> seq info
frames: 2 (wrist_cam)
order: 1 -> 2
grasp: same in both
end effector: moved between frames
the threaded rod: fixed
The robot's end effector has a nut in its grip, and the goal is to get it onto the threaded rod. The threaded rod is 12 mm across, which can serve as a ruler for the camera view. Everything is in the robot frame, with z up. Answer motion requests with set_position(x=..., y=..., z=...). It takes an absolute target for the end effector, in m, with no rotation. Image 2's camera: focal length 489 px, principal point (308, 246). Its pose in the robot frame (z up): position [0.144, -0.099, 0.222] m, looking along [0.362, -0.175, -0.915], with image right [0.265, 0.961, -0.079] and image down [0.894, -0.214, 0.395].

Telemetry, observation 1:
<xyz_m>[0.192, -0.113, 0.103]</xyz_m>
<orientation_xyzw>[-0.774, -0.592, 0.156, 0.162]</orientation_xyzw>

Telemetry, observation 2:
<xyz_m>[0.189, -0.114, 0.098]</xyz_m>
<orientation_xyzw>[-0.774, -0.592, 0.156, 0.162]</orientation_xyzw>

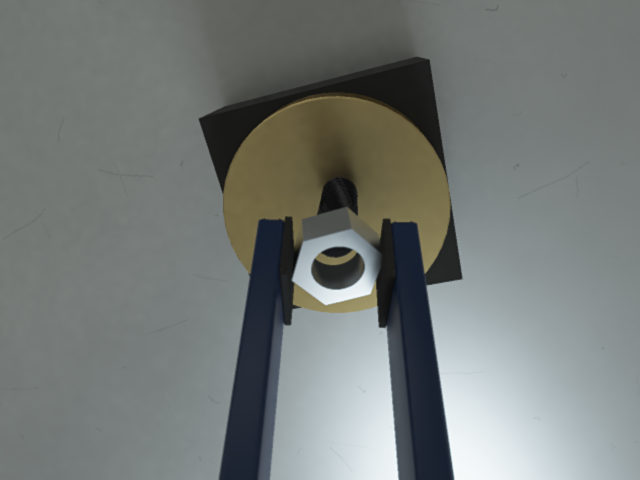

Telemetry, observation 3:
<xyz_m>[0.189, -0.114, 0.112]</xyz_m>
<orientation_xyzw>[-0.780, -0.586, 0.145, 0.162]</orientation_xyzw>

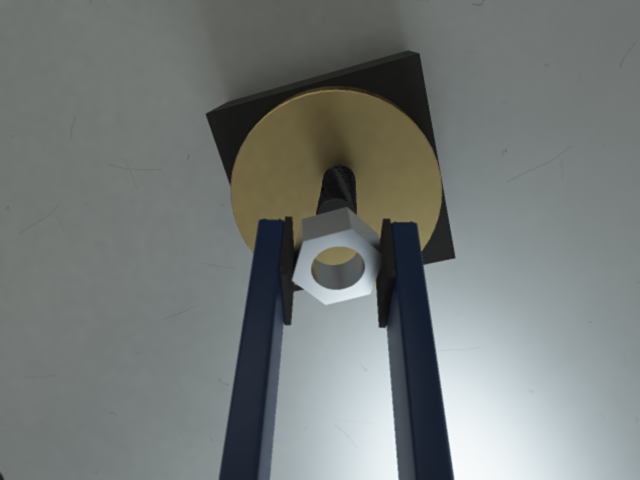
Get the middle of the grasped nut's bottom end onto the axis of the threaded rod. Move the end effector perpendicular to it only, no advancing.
set_position(x=0.189, y=-0.114, z=0.112)
